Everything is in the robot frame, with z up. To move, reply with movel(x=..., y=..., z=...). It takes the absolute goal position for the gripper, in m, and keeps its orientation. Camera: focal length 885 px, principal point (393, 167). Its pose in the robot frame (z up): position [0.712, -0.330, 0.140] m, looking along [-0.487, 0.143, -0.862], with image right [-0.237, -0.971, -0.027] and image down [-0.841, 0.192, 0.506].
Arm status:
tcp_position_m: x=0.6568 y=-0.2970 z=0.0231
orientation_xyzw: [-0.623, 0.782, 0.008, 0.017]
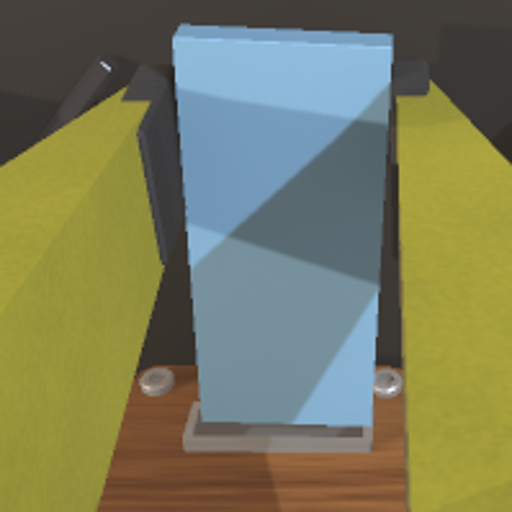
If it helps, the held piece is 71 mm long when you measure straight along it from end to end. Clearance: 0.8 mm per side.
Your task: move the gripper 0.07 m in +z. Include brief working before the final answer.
Now at x=0.6568 y=-0.2970 z=0.0231
Move by x=0.0000 y=0.0000 z=0.0700
x: 0.6568 + 0.0000 = 0.6568
y: -0.2970 + 0.0000 = -0.2970
z: 0.0231 + 0.0700 = 0.0931
=> movel(x=0.6568, y=-0.2970, z=0.0931)

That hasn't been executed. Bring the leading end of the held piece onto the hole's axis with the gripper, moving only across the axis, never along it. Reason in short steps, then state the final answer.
Now at x=0.6568 y=-0.2970 z=0.0231
Move by x=0.0006 y=0.0026 z=-0.0046
x: 0.6568 + 0.0006 = 0.6574
y: -0.2970 + 0.0026 = -0.2944
z: 0.0231 - 0.0046 = 0.0185
=> movel(x=0.6574, y=-0.2944, z=0.0185)
